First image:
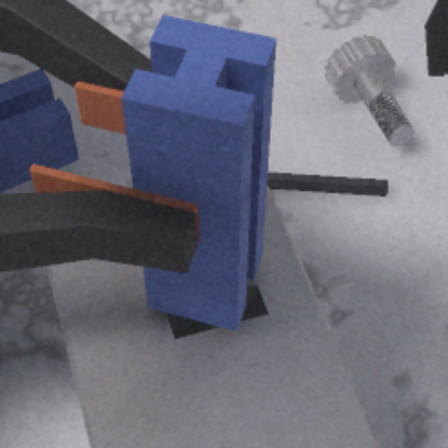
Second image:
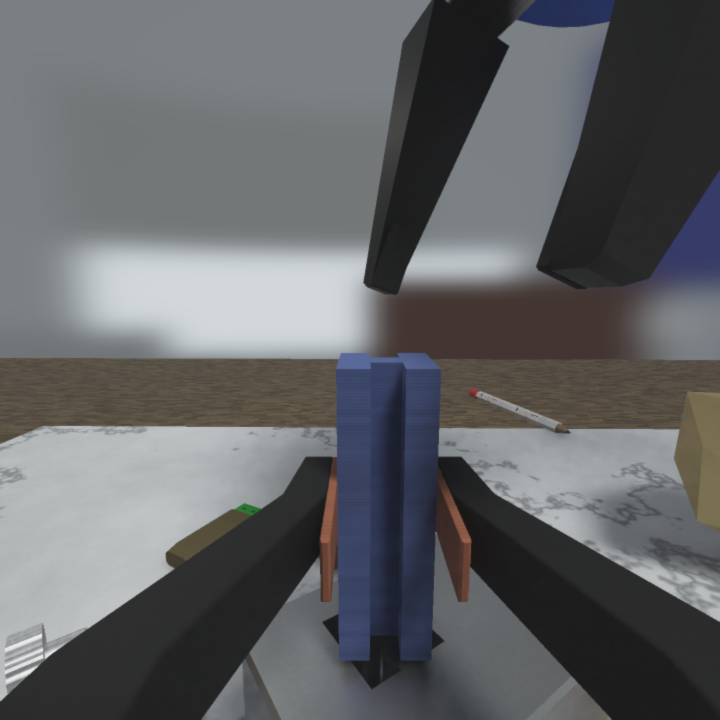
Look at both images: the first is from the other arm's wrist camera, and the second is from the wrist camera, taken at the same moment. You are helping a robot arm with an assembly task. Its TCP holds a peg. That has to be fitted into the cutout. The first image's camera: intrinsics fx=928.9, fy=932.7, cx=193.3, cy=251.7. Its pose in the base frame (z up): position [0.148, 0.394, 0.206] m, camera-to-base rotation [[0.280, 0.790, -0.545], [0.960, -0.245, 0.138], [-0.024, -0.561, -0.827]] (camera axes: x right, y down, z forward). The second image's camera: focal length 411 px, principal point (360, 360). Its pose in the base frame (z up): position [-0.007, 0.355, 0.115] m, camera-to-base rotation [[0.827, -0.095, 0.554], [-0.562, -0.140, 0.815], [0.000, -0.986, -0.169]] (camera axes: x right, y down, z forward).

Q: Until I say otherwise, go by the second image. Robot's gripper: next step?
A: Twist the peg 34° anticlockwise, as seen from its top. Then push it straight in.
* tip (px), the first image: (206, 281)
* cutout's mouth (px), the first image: (207, 286)
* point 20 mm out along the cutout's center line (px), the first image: (206, 232)
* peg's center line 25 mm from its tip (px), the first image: (204, 211)
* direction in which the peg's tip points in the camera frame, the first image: [0.02, 0.56, 0.83]
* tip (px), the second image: (382, 623)
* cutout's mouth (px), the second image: (381, 631)
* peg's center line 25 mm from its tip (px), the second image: (383, 526)
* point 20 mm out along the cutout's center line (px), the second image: (382, 554)
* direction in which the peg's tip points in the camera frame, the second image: [0.00, 0.99, 0.17]
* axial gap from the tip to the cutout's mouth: 0.002 m
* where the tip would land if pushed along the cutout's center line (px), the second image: (382, 632)
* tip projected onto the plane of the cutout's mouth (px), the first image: (206, 286)
